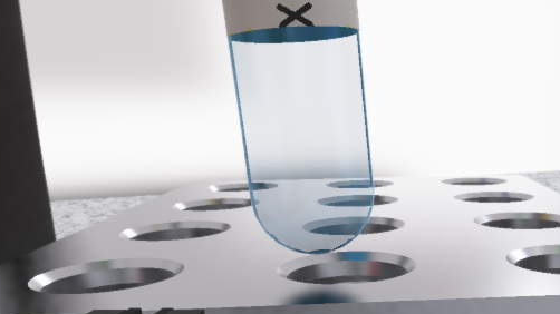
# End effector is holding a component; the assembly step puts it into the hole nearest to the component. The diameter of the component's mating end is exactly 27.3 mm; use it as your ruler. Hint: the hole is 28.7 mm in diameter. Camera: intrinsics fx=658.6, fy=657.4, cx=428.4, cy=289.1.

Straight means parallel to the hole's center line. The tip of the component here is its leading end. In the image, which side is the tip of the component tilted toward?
Right

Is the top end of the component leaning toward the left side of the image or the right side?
Left side

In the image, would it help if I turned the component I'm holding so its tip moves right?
No

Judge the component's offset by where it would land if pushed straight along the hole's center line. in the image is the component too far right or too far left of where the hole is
too far left

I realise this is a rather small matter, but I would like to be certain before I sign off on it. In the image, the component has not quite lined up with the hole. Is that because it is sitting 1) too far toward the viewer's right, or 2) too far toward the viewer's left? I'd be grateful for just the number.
2

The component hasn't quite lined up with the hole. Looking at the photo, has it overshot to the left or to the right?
It has overshot to the left.

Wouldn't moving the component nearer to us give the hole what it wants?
No
